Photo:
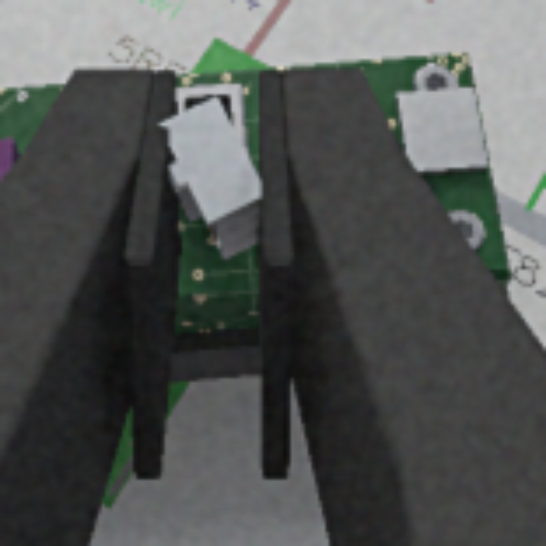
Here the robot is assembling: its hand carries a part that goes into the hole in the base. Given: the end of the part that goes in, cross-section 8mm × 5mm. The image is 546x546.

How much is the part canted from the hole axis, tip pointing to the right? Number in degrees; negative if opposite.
2
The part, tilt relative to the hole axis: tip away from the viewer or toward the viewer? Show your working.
If it were straight, the part would be seen about 21° from end-on
It's seen about 10° from end-on
Its top leans 21 - 10 = 11° toward the viewer, so its tip points away from the viewer
So: away
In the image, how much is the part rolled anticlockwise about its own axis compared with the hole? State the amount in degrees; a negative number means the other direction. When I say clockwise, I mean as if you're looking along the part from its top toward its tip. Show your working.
Across its tip, its midline runs from (207, 227) to (249, 206)
Matched to the hole, that would run from (205, 218) to (251, 214)
So it's rolled about 22° anticlockwise
So: 22
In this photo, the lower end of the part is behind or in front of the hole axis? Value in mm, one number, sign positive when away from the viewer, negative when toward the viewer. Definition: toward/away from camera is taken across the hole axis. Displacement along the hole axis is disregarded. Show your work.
Tip at (228, 216), hole at (209, 127)
Gap along the axis ≈ 2.1 mm
Pushed straight in, it lands at (229, 223)
Its miss has a component of 97.0 px toward the viewer
Scale that way ≈ 8.25 px/mm
Offset = 97.0 / 8.25 = 11.8 mm
So: -11.8
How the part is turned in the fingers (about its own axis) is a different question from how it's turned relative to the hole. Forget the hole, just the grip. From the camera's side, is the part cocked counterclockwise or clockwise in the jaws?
counterclockwise
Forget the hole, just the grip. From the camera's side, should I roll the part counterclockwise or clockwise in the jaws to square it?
clockwise
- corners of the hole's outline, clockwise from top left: (183, 97), (230, 93), (235, 159), (187, 163)
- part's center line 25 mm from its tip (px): (215, 169)
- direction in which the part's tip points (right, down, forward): [0.03, 0.28, 0.96]
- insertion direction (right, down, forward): [0.02, 0.47, 0.88]
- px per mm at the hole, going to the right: 8.8
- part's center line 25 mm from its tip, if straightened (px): (220, 115)
